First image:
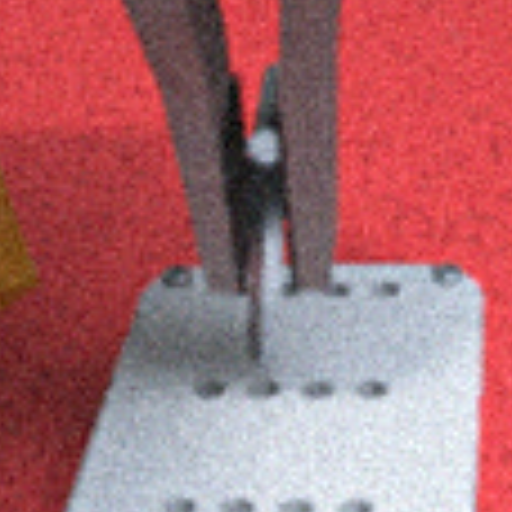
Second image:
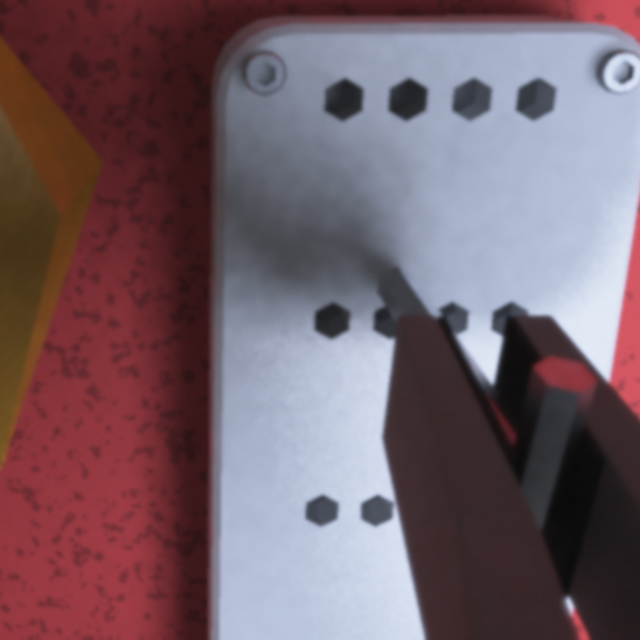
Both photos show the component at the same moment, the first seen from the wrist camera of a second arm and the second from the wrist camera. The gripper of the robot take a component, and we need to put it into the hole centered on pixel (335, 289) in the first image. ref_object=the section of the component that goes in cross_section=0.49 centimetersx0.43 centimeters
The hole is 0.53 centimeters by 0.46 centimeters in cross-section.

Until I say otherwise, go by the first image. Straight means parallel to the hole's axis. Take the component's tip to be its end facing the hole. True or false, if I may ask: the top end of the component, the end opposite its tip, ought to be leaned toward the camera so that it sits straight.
False
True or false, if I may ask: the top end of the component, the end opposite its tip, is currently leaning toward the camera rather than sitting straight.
True
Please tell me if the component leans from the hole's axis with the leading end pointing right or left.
Left
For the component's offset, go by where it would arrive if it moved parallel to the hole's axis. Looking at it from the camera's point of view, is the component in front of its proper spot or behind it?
front
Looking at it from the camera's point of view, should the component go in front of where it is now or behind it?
behind
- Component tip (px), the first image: x=263, y=355
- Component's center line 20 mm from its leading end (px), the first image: x=266, y=241
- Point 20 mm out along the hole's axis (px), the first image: x=327, y=165
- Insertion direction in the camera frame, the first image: [0.05, 0.74, 0.67]
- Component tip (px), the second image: x=393, y=281
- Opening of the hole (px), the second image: x=471, y=99
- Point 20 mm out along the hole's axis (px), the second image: x=536, y=129
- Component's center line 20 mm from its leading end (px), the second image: x=458, y=378
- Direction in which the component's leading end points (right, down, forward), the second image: [-0.13, -0.47, 0.87]
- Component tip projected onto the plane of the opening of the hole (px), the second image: x=390, y=276
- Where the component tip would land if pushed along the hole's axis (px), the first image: x=264, y=367
